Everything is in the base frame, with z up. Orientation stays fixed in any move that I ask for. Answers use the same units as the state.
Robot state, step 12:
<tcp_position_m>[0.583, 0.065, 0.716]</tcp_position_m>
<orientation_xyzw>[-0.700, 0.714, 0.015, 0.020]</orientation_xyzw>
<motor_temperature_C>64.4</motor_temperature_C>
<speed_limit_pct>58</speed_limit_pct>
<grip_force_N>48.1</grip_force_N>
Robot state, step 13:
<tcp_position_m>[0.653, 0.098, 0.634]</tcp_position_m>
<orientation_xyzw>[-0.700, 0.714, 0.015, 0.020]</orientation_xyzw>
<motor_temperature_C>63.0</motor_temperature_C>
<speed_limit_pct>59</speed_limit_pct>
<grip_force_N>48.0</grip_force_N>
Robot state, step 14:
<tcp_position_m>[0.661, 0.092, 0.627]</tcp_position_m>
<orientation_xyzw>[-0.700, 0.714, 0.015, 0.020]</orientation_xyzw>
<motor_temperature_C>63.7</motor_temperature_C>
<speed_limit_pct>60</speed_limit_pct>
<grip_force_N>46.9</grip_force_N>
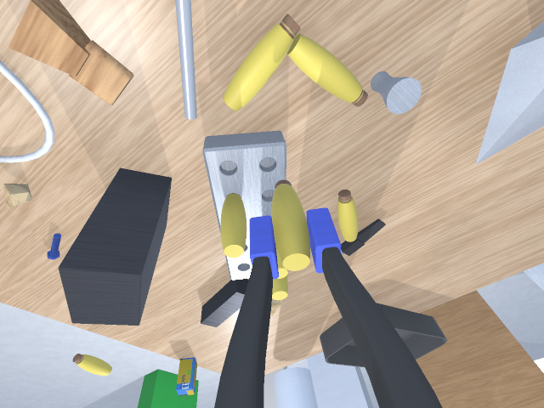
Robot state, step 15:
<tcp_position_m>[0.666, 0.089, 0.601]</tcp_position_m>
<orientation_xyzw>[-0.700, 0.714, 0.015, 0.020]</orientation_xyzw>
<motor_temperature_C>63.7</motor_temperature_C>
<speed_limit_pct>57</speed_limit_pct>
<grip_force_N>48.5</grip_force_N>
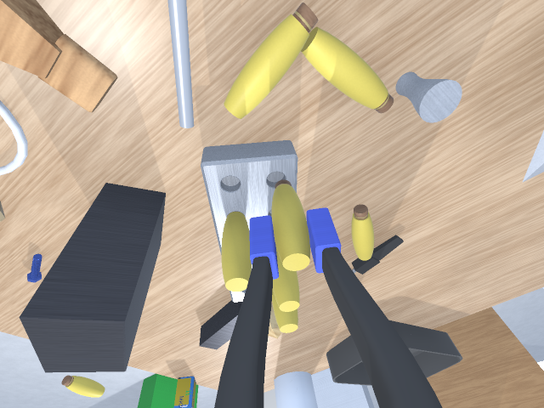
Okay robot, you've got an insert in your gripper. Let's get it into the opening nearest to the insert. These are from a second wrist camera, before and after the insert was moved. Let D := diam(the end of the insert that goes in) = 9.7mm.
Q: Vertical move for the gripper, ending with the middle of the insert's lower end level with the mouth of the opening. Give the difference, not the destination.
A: [0.000, 0.000, -0.002]

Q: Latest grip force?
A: 48.5 N
